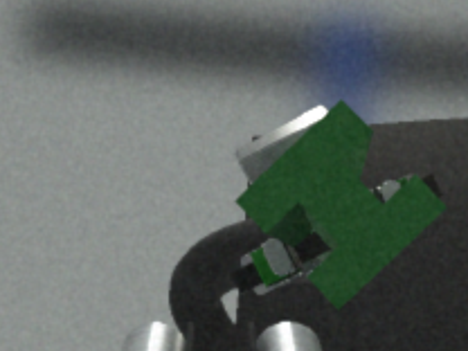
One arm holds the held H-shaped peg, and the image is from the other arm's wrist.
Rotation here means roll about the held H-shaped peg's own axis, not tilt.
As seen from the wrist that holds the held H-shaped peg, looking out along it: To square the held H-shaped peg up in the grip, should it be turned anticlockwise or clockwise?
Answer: Anticlockwise
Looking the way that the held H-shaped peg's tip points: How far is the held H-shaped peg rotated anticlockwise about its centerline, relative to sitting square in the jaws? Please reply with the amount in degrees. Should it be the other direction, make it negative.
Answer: -17
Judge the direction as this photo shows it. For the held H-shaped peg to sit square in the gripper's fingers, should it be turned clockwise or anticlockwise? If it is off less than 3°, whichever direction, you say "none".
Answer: Clockwise
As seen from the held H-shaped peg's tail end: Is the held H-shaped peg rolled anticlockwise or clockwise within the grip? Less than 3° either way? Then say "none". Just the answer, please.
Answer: Clockwise
